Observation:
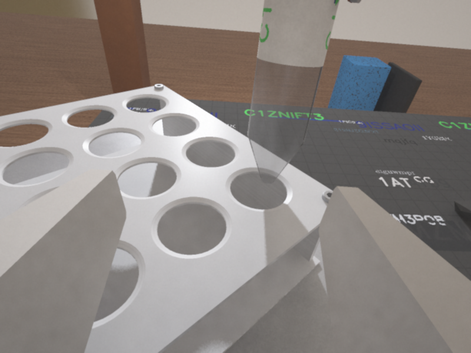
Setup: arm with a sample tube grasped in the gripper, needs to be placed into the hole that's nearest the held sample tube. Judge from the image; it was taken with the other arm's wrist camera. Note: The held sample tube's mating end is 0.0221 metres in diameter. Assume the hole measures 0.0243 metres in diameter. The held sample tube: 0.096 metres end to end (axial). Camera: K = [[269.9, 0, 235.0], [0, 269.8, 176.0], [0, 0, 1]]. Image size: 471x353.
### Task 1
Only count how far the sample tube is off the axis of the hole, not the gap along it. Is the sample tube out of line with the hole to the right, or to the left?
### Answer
right
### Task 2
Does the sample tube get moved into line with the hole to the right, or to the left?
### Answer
left
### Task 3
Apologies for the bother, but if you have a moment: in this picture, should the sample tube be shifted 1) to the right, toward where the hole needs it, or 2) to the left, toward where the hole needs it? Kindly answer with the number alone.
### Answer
2
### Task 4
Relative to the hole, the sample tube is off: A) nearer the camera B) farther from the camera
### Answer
B
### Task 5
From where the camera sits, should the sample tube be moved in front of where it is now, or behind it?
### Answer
in front
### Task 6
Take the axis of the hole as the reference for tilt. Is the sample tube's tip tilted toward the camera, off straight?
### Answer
Yes.
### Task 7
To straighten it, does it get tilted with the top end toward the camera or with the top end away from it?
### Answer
Top toward
